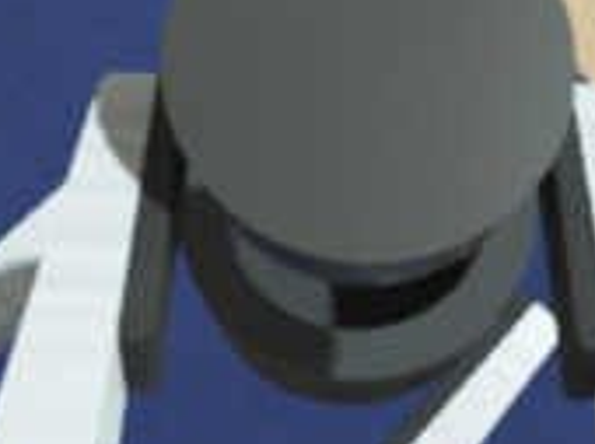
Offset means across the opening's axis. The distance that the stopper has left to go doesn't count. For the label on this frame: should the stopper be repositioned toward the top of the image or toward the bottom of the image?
Top
